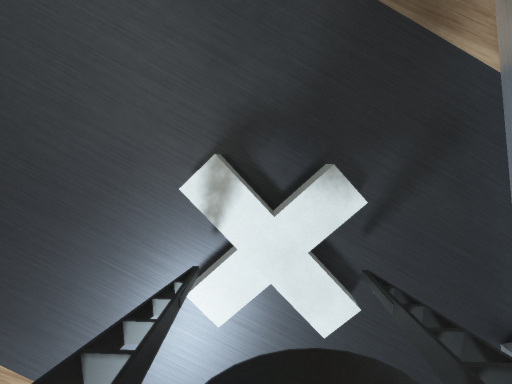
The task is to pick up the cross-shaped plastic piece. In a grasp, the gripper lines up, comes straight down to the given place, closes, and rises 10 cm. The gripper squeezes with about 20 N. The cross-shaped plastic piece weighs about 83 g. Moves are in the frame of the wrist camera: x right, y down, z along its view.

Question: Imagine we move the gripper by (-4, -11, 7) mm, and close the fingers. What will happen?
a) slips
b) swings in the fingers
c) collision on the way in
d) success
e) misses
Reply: d

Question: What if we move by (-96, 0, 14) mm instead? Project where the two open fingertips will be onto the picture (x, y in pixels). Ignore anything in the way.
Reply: (52, 262) and (194, 265)

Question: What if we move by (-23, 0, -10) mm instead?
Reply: (149, 276) and (324, 281)
